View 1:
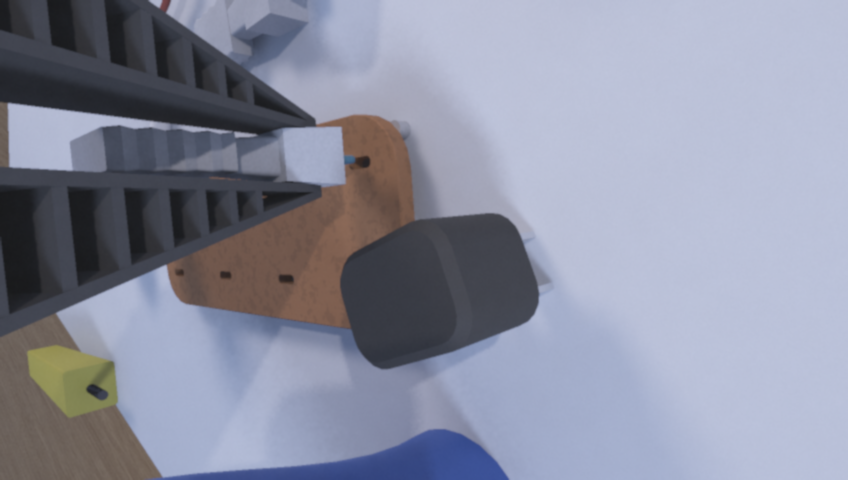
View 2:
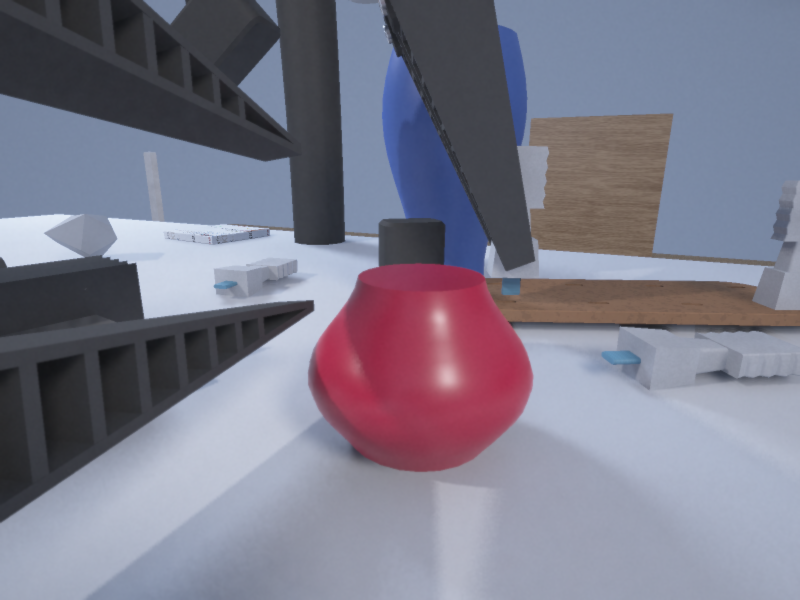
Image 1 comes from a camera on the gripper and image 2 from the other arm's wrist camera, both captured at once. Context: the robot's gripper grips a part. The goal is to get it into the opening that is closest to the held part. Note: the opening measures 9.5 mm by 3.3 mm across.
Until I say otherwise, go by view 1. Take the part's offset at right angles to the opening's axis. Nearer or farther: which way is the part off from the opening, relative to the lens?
Farther
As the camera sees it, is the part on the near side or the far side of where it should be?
the far side
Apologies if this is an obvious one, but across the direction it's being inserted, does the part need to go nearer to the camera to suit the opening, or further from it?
nearer
